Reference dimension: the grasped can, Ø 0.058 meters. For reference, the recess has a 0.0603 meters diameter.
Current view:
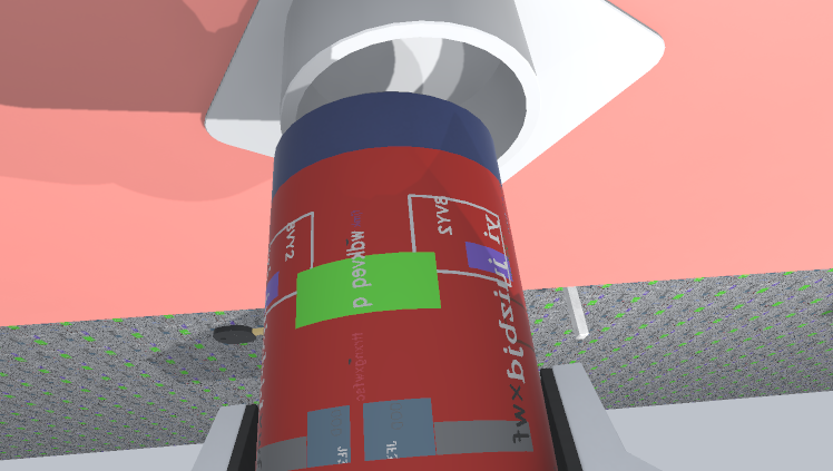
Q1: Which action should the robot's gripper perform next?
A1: Swing the grasped can's rear end 2° toward the viewer, pivoting on its leading end. Move the grasped can 7.8 mm to the right and 5.9 mm toward the viewer. Then slide it straight in.
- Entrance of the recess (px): (411, 128)
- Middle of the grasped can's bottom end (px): (385, 159)
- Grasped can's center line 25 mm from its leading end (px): (391, 243)
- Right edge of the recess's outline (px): (525, 117)
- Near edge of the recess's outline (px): (406, 38)
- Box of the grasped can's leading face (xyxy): [282, 91, 485, 209]
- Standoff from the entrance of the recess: 5.0 mm
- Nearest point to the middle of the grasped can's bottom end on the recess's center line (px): (413, 143)
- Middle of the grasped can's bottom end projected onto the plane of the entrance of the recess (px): (384, 145)
